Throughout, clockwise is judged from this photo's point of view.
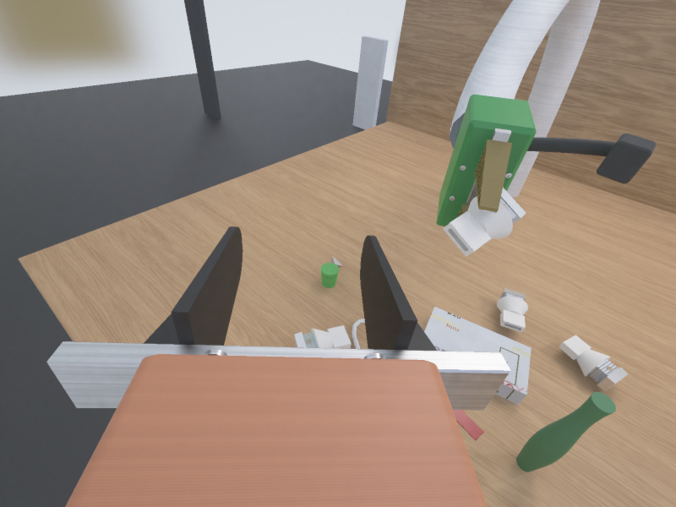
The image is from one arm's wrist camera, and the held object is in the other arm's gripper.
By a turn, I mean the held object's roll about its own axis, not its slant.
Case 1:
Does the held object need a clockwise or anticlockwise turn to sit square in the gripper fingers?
Anticlockwise
